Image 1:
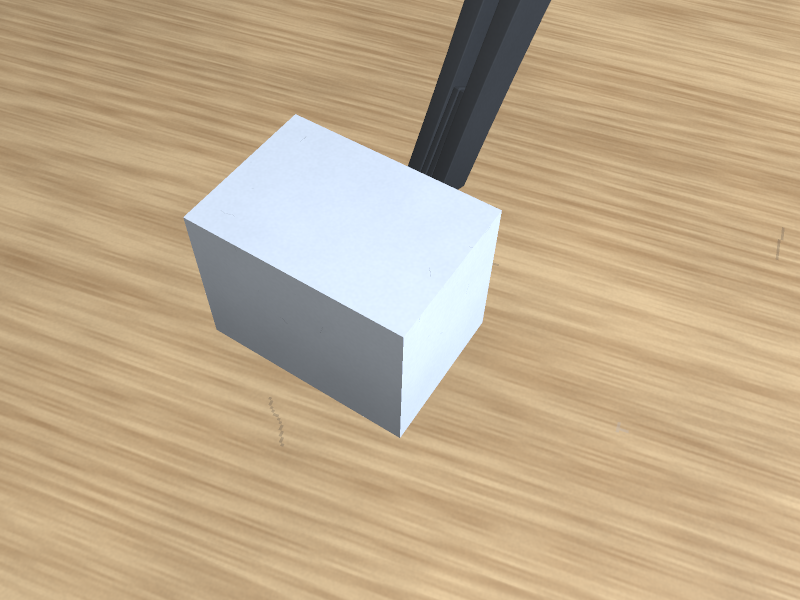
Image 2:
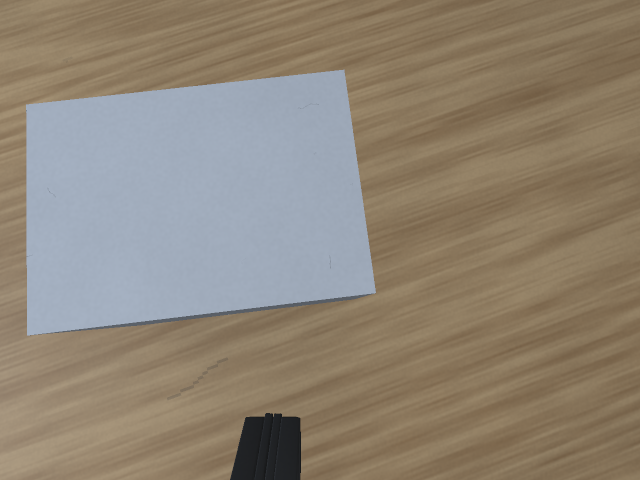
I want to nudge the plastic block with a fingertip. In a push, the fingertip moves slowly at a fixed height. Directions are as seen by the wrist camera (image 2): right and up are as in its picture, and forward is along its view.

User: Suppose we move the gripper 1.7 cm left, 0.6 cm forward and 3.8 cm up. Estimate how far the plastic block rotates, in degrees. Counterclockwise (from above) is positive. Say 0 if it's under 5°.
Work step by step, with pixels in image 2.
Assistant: The push goes from (274, 434) to (207, 266).
In image 2, it goes mostly up.
The center of mass is at (223, 221). Projected to the push's height, it's at (235, 232).
The push's line passes left of the center of mass.
Pushing up, left of the center of mass, turns it clockwise.
Answer: -18

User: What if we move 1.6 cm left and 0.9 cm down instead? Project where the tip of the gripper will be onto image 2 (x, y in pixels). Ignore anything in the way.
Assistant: (204, 475)
